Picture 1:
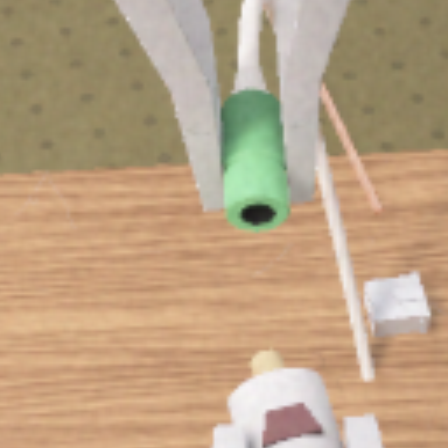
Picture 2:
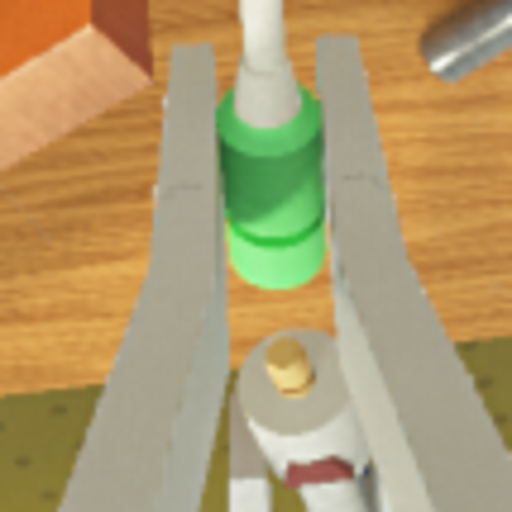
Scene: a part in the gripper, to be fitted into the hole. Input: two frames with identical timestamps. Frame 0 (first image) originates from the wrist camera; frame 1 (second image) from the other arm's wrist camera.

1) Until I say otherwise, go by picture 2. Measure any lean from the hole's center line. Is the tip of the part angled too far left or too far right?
Too far left

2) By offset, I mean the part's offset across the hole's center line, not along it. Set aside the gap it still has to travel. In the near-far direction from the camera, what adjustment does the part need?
Move it nearer the camera.

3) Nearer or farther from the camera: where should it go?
nearer
